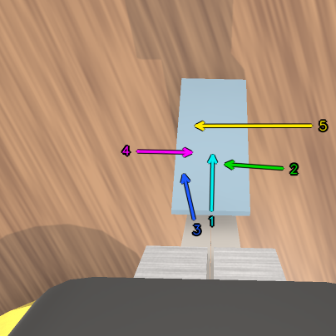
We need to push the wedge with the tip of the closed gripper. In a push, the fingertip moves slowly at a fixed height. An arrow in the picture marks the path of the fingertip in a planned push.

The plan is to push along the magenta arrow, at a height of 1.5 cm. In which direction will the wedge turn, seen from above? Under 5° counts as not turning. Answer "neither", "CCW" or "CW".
neither
